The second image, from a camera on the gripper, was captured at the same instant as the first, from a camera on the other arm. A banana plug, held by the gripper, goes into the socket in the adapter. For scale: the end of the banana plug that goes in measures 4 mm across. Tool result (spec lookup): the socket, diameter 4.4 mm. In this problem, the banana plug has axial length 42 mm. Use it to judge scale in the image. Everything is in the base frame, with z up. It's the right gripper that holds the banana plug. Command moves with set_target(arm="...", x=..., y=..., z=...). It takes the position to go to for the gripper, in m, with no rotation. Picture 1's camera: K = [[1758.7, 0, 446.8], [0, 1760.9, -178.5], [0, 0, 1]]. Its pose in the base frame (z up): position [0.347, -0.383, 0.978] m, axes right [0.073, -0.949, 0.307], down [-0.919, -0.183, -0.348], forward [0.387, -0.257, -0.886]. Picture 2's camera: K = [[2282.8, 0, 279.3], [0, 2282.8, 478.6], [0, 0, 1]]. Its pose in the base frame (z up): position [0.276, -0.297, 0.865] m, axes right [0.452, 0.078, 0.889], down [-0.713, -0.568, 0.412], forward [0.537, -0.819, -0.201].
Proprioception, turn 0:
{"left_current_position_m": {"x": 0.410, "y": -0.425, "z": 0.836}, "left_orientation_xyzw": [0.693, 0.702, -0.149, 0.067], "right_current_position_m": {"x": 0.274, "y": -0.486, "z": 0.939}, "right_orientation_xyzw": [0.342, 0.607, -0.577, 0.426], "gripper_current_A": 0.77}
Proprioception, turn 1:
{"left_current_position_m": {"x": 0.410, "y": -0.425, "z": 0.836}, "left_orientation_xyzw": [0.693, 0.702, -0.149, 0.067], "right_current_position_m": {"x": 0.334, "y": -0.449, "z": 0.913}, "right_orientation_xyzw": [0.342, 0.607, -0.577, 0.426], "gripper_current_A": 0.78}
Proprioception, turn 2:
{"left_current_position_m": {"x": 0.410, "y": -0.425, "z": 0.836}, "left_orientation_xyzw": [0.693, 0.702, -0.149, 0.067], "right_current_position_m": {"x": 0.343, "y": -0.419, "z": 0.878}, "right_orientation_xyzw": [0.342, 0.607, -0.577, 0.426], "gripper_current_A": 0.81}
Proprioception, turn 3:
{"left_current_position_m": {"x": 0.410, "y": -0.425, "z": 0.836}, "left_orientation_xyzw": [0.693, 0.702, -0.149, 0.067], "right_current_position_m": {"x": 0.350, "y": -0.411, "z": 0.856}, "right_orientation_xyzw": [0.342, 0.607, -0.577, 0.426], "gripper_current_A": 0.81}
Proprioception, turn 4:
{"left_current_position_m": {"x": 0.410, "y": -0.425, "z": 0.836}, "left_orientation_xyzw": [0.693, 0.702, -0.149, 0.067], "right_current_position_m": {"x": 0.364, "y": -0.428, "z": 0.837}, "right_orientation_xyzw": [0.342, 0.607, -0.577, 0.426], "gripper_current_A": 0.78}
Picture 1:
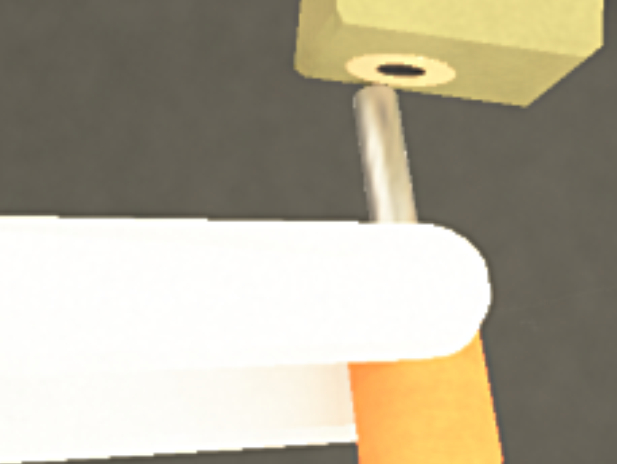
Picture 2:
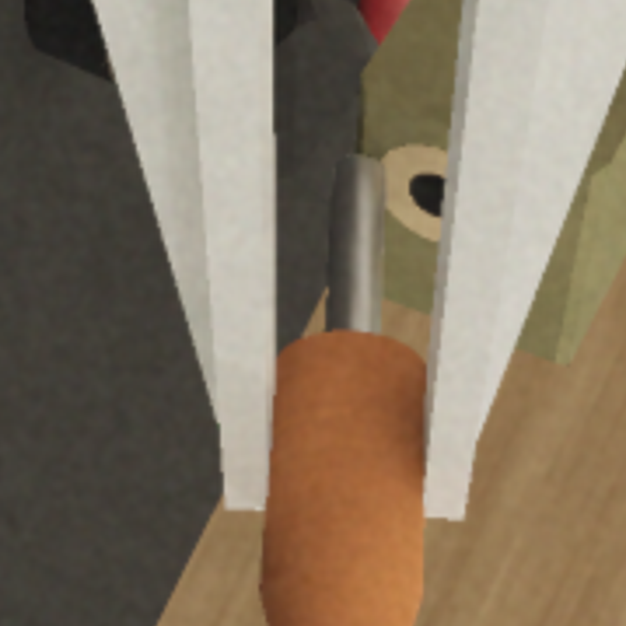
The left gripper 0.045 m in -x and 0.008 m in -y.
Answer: set_target(arm="left", x=0.365, y=-0.433, z=0.836)
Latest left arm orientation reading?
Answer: [0.693, 0.702, -0.149, 0.067]
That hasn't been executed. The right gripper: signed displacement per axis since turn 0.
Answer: {"x": 0.090, "y": 0.058, "z": -0.102}
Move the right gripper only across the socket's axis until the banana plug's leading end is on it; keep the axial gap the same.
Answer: set_target(arm="right", x=0.364, y=-0.429, z=0.843)
